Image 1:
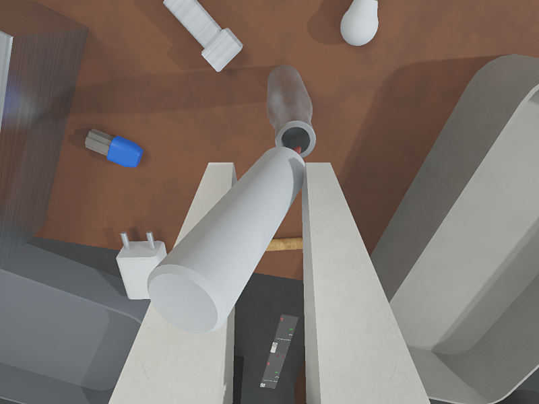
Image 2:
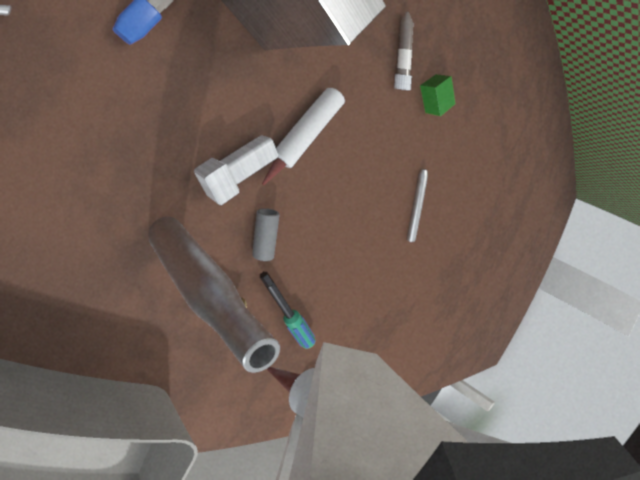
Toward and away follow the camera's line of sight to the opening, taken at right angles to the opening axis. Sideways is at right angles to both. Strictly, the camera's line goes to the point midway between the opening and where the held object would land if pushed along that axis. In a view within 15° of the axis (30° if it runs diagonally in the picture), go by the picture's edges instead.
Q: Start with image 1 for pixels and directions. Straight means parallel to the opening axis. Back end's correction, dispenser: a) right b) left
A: a
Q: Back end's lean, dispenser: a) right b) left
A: b
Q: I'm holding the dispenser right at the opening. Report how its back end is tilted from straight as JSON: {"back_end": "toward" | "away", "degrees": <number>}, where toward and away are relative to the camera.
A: {"back_end": "toward", "degrees": 4.3}
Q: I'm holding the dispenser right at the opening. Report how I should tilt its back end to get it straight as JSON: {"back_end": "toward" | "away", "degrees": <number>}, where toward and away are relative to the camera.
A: {"back_end": "away", "degrees": 4.3}
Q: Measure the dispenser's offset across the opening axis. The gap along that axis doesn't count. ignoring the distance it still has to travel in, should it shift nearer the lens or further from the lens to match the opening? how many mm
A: nearer the lens, 1 mm
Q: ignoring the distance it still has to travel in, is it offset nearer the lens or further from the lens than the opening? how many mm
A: further from the lens, 1 mm
